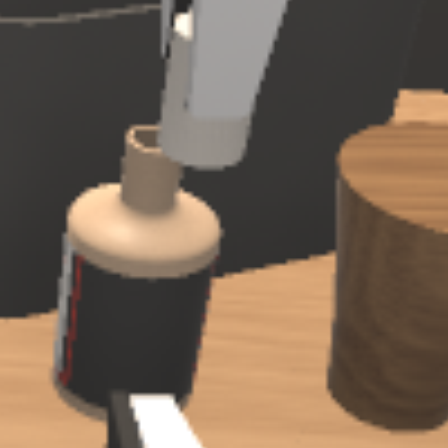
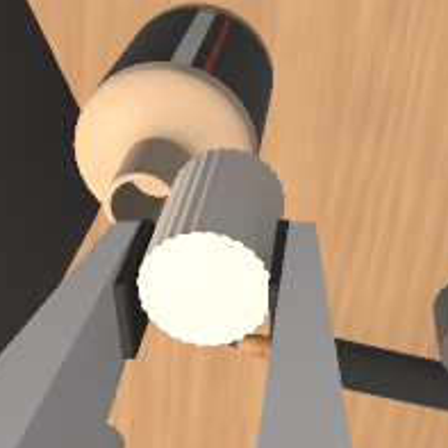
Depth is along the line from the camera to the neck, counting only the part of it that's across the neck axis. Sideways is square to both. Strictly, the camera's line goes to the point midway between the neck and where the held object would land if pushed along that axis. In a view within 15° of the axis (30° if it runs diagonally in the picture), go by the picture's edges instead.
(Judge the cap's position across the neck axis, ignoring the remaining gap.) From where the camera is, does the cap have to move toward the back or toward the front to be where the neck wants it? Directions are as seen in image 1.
back
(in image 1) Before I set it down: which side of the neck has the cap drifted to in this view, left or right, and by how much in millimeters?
Right, 9 millimeters
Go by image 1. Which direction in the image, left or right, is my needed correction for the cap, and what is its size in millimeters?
Left, 9 mm
